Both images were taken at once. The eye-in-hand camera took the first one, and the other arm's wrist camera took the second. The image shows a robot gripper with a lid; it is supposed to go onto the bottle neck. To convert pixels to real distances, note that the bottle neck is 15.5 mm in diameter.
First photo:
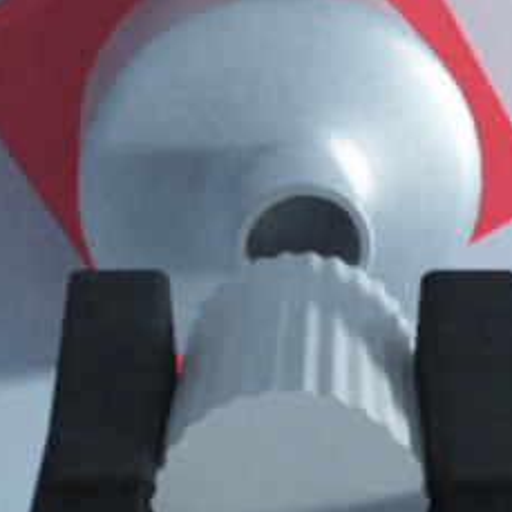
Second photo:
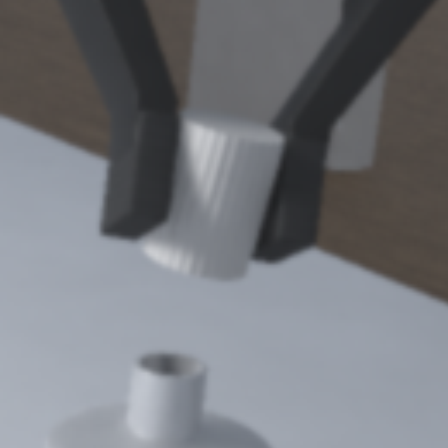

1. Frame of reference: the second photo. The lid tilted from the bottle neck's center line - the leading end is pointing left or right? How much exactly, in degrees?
9° left

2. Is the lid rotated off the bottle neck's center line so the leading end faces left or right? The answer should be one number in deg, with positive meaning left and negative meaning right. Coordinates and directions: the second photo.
9
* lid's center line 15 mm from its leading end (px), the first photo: (295,433)
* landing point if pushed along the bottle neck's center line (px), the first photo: (274,271)

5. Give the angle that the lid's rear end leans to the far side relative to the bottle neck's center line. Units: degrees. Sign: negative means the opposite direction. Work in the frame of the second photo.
1
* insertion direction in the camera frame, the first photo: [-0.13, -0.33, 0.93]
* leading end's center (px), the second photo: (194,260)
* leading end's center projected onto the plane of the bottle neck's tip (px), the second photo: (183,361)

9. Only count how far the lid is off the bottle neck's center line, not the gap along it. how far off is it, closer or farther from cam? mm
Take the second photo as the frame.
farther, 2.9 mm

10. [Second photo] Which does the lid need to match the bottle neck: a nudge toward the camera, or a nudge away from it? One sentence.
It needs a nudge toward the camera.
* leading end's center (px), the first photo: (300,358)
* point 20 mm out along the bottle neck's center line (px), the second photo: (180,272)
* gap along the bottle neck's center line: 21.8 mm
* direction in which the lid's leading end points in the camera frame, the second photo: [-0.23, 0.91, 0.34]
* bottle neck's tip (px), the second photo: (170,364)
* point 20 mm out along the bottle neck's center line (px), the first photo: (331,327)
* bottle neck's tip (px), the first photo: (303,250)

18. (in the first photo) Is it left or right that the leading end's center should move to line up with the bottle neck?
right

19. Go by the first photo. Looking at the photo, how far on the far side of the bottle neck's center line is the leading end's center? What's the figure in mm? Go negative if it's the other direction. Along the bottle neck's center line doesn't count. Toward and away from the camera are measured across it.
1.3
